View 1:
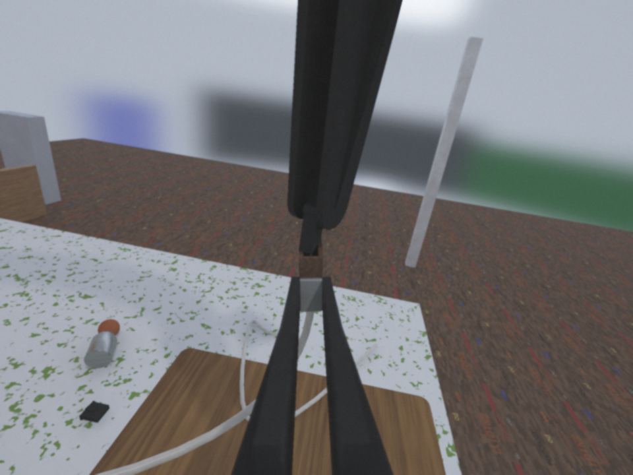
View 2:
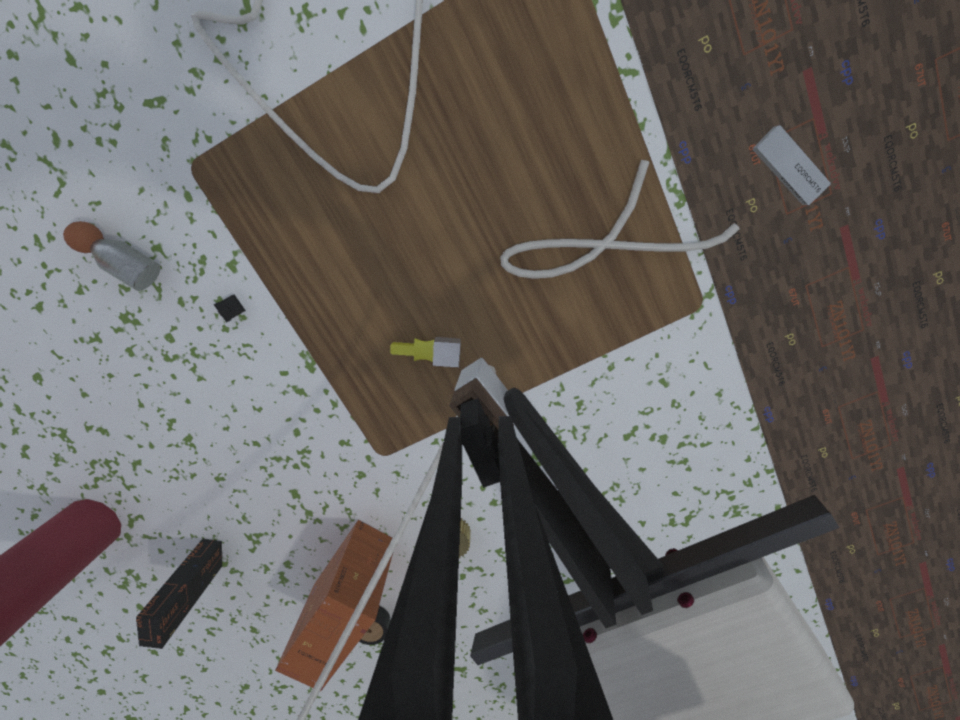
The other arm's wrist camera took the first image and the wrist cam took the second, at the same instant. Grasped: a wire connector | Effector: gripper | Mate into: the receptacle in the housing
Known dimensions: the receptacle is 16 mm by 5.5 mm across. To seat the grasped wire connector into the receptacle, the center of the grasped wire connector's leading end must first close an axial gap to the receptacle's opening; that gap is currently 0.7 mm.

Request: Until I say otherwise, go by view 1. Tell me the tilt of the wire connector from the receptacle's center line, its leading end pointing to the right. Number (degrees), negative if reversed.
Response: -8
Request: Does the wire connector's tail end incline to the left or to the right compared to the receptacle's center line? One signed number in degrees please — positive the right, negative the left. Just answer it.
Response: 8
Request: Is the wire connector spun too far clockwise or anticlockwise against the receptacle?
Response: clockwise
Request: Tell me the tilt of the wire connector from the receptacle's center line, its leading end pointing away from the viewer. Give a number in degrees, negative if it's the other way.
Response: 0
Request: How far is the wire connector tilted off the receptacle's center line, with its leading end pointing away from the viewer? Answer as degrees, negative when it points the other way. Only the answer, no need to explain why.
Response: 0
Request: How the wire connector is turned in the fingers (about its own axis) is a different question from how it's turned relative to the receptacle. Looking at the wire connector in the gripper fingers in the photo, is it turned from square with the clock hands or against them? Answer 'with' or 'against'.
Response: against
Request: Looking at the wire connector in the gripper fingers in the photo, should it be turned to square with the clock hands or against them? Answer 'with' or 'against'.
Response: with
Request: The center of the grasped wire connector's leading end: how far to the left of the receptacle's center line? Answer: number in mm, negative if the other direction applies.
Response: 0.2
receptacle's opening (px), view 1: (310, 246)
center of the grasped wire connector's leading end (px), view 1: (310, 244)
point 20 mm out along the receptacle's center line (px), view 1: (310, 195)
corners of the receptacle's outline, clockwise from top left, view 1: (303, 237), (317, 237), (318, 256), (303, 256)
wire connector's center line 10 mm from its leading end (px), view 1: (314, 220)
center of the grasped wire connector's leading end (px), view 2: (480, 424)
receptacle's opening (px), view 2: (481, 422)
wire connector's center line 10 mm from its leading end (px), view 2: (480, 441)
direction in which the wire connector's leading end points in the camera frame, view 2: [0.00, -0.32, 0.95]
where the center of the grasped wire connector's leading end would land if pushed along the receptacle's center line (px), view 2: (480, 423)
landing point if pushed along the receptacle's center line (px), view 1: (310, 246)
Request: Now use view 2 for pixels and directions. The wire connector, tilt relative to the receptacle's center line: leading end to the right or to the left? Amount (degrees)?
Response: 5° left
